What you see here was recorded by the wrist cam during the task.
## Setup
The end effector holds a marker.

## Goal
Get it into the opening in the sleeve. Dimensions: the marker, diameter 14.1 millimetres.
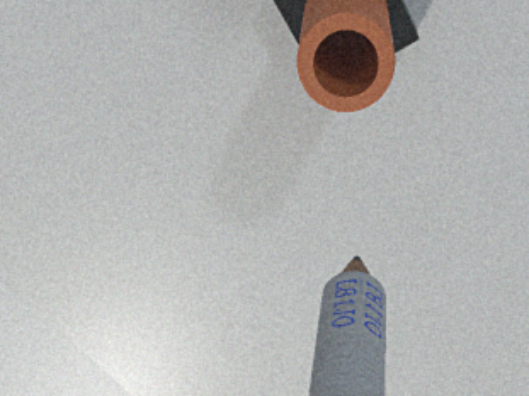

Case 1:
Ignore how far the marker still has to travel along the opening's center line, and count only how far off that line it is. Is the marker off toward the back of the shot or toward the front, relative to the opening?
Toward the back
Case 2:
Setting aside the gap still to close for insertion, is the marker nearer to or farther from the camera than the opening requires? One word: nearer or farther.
farther
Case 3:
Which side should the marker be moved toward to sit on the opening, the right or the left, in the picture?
left
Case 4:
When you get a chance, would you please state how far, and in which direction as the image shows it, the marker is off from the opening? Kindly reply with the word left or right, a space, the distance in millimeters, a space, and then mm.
right 2.0 mm
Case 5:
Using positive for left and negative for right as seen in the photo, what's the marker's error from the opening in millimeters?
-2.0 mm
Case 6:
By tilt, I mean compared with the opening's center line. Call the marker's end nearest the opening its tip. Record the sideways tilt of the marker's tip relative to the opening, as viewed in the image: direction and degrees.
Right, 3°
